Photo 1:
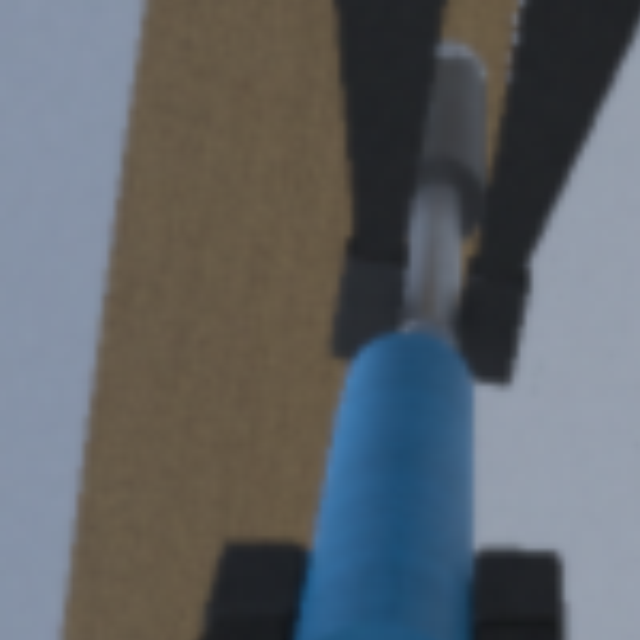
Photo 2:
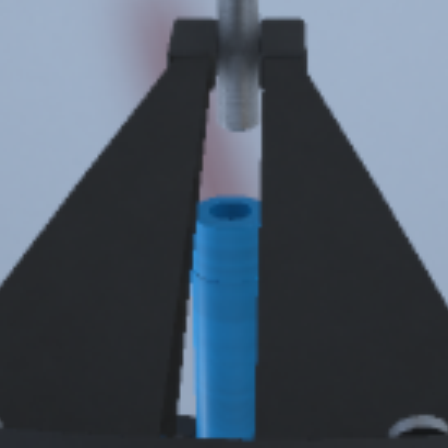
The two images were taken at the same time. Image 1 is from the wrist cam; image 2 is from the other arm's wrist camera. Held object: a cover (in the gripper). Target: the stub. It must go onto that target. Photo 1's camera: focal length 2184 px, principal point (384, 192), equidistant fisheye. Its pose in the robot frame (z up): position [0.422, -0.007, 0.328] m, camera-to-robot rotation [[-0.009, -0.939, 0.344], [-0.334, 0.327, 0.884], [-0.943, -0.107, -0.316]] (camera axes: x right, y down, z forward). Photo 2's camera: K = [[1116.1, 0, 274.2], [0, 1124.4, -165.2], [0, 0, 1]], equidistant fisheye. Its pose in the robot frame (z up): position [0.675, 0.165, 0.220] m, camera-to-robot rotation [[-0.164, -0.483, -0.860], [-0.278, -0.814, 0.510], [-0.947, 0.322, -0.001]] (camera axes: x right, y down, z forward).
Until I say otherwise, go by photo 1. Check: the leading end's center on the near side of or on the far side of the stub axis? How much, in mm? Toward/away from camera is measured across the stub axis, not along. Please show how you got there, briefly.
Photo 1: leading end at (408, 391), stub at (426, 347)
Photo 2: leading end at (230, 210), stub at (238, 125)
Let g be the gap along the axis, d the offset away from photo 1's camera, and s the offset to the right in photo 1
s ≈ -1.5 mm
In photo 1 it looks 4.9 mm out along the axis: 0.32 g + 0.95 d + 0.01 s = 4.9
In photo 2 it looks 15.1 mm out along the axis: 0.94 g - 0.35 d + 0.04 s = 15.1
Solving: g = 16.0 mm, d = -0.2 mm
=> 0.2 mm to the near side
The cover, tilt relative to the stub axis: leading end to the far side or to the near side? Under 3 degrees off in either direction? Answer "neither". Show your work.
If it were straight, the cover would be seen about 20° from end-on
It's seen about 20° from end-on
Its tail end leans 20 - 20 = 0°
=> neither
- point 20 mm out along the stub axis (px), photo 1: (421, 407)
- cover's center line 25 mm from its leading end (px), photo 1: (400, 476)
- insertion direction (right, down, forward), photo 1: [0.04, -0.25, 0.97]
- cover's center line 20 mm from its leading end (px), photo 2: (232, 308)
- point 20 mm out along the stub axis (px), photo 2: (239, 230)
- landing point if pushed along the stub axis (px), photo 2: (229, 125)
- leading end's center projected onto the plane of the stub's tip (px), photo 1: (413, 344)
